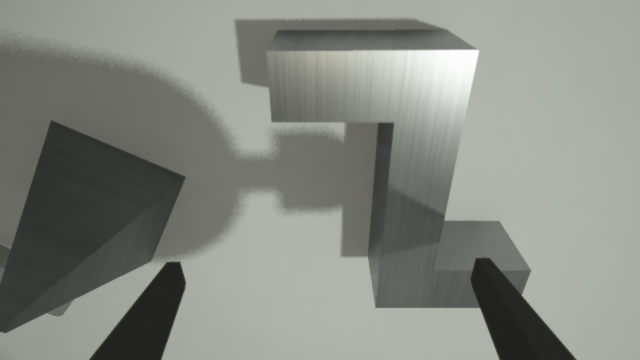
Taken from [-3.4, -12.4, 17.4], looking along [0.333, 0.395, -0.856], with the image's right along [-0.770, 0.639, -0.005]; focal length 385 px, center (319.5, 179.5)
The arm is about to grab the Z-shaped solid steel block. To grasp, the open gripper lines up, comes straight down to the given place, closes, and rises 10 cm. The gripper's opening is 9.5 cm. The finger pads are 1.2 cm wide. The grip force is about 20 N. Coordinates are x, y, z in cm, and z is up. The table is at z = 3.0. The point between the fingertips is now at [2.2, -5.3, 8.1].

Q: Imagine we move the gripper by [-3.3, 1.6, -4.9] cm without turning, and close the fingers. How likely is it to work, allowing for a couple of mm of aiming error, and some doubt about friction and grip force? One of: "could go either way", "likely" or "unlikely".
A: likely

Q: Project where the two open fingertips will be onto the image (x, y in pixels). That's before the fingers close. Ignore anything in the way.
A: [297, 175] and [522, 171]

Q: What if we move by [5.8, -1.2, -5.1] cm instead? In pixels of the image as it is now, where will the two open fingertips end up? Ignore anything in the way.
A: [118, 237] and [316, 234]

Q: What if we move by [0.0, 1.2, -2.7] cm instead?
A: [227, 241] and [465, 238]

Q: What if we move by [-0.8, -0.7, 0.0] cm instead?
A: [183, 248] and [486, 244]
